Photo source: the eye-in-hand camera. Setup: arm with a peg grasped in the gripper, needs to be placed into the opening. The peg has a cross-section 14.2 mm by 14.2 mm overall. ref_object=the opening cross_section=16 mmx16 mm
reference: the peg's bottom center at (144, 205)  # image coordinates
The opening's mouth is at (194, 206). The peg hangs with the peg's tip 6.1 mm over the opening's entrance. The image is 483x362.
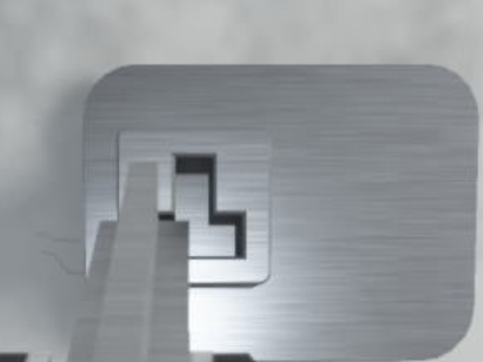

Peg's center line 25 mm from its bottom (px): (138, 259)
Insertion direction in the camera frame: [-0.01, -0.11, 0.99]
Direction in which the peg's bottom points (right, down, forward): [0.00, -0.48, 0.88]
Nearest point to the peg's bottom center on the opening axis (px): (194, 202)
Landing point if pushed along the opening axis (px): (145, 209)
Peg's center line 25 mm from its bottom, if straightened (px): (139, 186)

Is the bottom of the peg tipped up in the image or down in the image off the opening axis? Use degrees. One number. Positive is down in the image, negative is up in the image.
-23

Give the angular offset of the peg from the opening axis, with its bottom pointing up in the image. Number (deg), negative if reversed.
23
